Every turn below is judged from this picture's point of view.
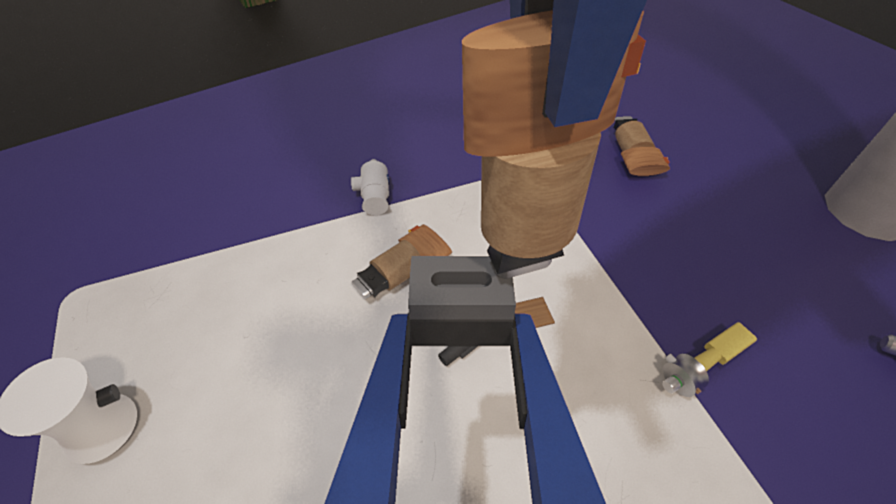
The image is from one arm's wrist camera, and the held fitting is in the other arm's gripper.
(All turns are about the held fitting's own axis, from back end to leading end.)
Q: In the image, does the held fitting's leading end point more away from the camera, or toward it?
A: Away
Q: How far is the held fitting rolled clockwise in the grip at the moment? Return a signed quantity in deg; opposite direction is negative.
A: -3
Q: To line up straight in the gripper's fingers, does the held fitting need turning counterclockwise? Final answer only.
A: No
